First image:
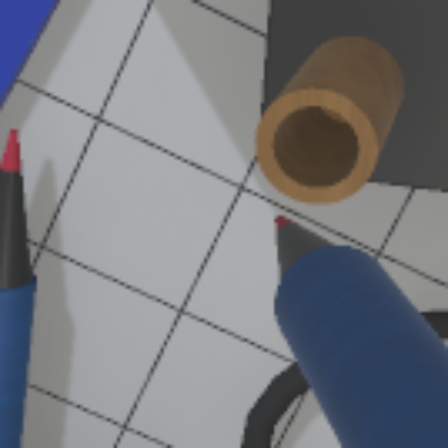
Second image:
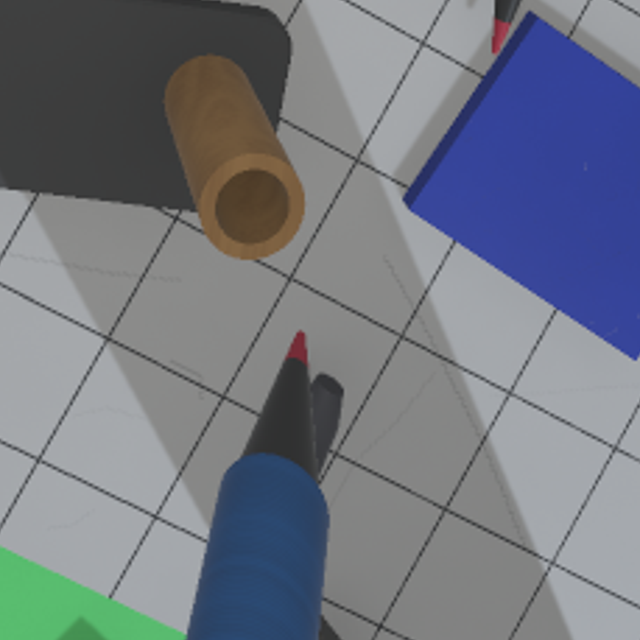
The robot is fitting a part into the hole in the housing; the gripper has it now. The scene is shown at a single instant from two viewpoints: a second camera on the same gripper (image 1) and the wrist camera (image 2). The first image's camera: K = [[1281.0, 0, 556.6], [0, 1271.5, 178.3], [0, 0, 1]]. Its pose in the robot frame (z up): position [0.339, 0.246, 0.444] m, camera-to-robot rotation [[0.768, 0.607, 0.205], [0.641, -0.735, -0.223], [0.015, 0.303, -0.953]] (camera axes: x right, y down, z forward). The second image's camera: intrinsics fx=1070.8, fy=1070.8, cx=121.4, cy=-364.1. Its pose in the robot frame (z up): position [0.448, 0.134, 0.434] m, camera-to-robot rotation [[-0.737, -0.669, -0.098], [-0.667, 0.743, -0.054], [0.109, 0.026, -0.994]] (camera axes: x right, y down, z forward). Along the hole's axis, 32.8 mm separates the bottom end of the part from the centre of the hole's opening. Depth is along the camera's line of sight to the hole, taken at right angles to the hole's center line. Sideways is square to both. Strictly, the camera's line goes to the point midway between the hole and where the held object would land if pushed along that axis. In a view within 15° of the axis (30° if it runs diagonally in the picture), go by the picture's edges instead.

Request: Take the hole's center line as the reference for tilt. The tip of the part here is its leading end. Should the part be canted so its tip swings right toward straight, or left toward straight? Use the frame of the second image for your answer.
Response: Left
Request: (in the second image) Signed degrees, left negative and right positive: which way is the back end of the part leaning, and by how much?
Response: -20°
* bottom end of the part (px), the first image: (279, 219)
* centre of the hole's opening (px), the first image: (316, 147)
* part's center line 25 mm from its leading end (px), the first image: (322, 284)
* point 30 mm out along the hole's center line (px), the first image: (278, 211)
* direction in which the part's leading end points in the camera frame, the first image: [-0.38, -0.26, 0.89]
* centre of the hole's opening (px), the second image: (252, 206)
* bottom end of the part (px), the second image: (301, 334)
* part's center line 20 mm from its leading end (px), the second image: (284, 441)
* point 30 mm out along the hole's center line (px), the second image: (300, 322)
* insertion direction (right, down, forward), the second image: [-0.11, -0.03, 0.99]
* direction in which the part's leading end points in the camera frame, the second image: [0.27, -0.03, 0.96]
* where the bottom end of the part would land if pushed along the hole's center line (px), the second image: (248, 205)
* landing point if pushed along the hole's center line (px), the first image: (321, 148)
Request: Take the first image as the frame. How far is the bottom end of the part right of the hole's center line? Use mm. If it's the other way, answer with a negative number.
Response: 0.7
